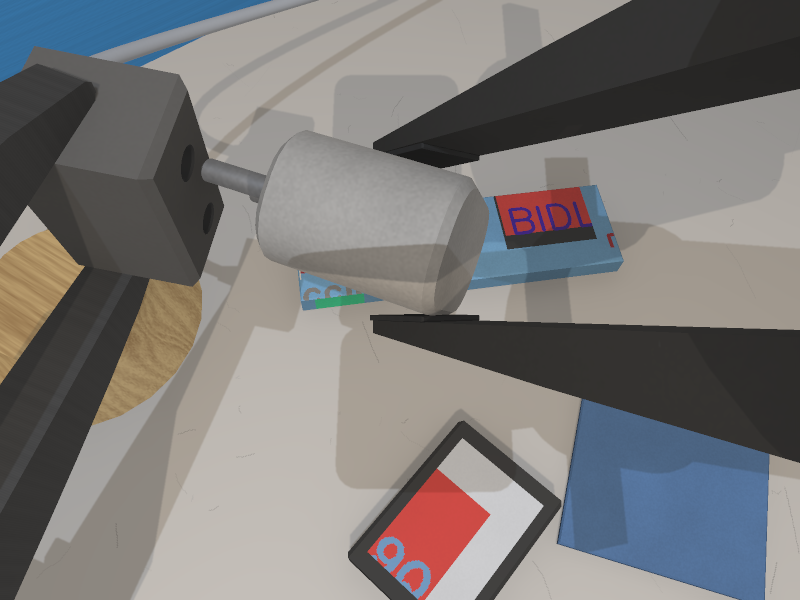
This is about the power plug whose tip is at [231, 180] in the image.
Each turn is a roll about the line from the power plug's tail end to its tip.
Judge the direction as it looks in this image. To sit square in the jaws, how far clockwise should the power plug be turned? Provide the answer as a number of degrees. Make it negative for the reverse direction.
-3

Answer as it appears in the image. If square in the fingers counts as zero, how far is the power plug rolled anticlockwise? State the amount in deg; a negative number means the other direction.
-3

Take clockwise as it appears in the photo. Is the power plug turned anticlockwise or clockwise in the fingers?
clockwise

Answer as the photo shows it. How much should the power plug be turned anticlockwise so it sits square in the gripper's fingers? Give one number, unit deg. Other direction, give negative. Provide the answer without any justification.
3
